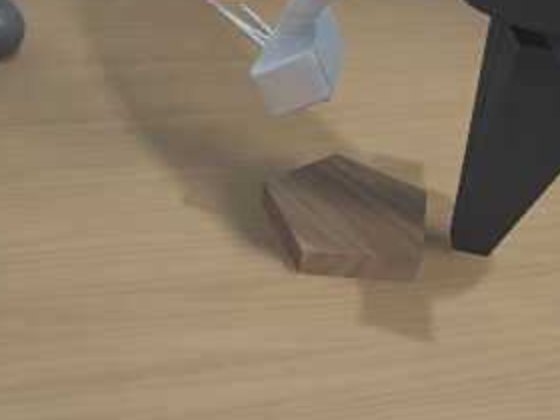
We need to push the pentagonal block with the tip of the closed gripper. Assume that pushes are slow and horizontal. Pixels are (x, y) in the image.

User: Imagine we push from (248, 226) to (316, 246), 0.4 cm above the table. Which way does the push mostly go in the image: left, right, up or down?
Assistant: right

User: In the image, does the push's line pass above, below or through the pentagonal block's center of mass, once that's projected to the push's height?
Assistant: Below it

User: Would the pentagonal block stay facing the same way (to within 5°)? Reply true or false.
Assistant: false
